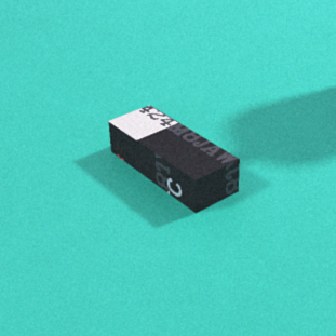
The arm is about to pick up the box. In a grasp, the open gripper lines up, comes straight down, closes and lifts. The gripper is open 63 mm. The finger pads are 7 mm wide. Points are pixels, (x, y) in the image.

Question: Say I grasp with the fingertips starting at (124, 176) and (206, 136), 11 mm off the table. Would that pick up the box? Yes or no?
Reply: Yes
